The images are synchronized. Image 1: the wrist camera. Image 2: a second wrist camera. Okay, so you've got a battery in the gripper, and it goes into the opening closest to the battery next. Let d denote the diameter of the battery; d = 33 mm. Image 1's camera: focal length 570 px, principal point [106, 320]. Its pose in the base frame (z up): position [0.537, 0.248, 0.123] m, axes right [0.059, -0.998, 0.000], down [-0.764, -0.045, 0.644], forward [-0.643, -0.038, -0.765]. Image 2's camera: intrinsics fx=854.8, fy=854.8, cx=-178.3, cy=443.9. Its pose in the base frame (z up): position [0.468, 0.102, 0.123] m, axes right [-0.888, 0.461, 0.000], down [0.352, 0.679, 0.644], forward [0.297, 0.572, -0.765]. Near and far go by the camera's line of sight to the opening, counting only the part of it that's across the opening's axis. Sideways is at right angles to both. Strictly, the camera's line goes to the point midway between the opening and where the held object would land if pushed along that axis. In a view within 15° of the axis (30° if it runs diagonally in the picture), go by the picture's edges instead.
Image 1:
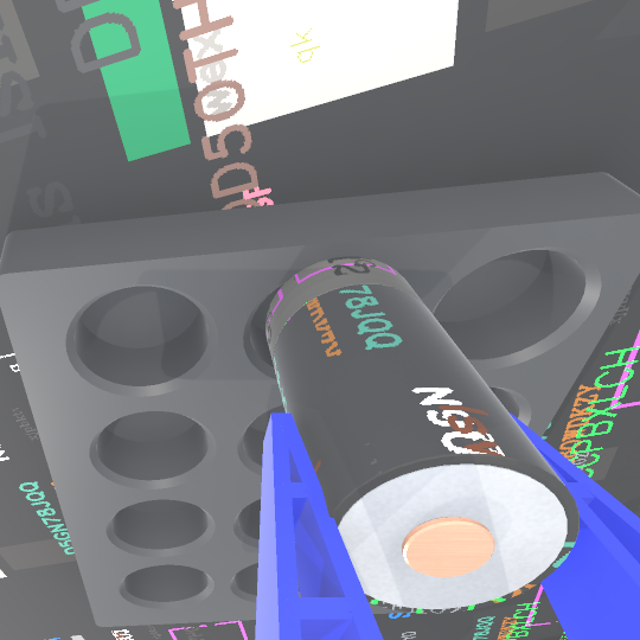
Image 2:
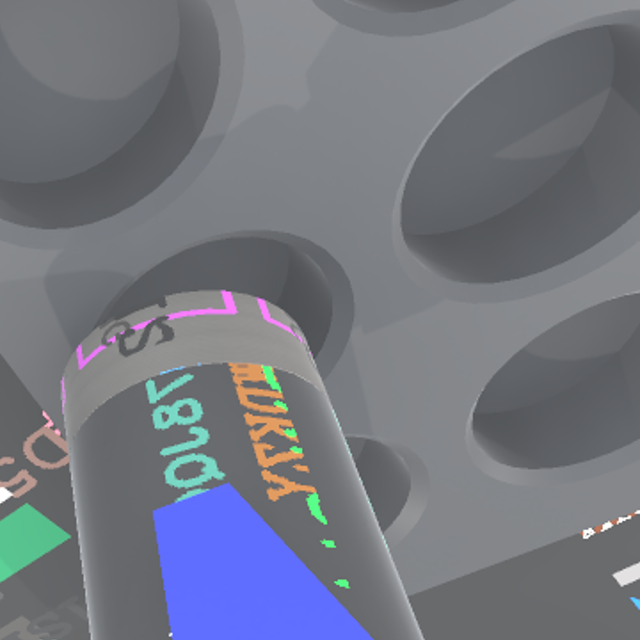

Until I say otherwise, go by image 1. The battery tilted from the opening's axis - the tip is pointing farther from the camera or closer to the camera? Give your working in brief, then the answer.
If it were straight, the battery would be seen about 45° from end-on
It's seen about 34° from end-on
Its back end leans 45 - 34 = 11° closer to the camera, so its tip points farther from the camera
Final answer: farther
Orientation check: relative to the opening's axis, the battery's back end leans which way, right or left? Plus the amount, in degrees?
0 deg
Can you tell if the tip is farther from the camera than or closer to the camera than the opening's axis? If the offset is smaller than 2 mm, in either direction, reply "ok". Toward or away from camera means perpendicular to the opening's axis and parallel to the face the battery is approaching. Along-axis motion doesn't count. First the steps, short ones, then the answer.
Image 1: tip at [338, 321], opening at [321, 330]
Image 2: tip at [179, 377], opening at [215, 349]
Let g be the gap along the axis, d the offset away from image 1's camera, and s the offset to the right in image 1
s ≈ 4.2 mm
In image 1 it looks -0.5 mm out along the axis: 0.71 g + 0.7 d - 0.01 s = -0.5
In image 2 it looks 1.0 mm out along the axis: 0.65 g - 0.29 d - 0.7 s = 1.0
Solving: g = 4.0 mm, d = -4.7 mm
Final answer: closer
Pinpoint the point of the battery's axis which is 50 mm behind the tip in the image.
[416, 484]
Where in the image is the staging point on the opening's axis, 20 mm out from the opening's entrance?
[348, 391]
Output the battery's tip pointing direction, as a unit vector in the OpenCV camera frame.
[0.11, -0.50, 0.86]
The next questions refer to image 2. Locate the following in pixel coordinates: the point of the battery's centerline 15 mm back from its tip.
[199, 458]
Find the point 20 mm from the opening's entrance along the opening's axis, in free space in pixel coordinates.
[270, 437]
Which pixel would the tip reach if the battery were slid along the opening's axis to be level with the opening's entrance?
[170, 361]
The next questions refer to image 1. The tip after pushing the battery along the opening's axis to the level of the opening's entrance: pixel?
[333, 310]
